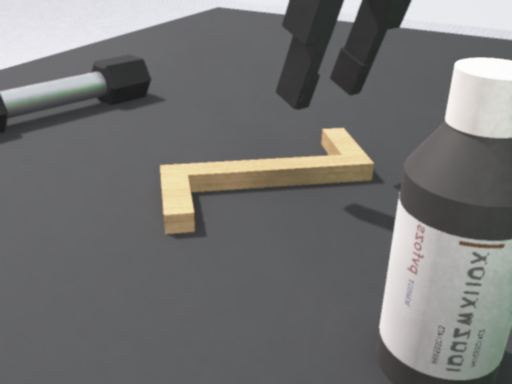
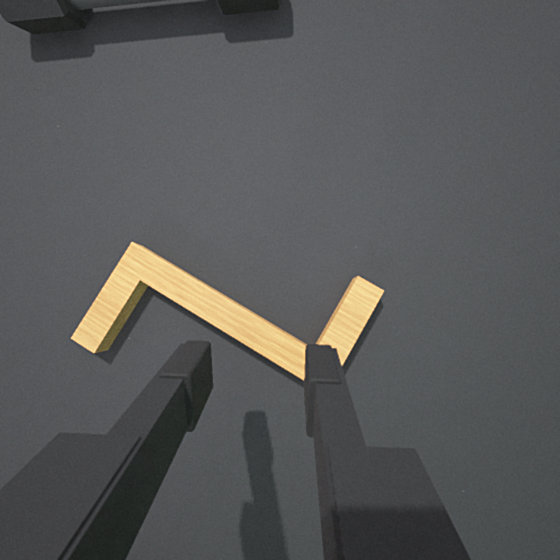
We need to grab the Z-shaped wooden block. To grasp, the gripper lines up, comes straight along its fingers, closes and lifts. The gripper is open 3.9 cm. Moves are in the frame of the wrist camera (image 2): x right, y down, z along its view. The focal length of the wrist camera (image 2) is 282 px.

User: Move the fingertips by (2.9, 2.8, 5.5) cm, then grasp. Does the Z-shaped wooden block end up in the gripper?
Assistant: No
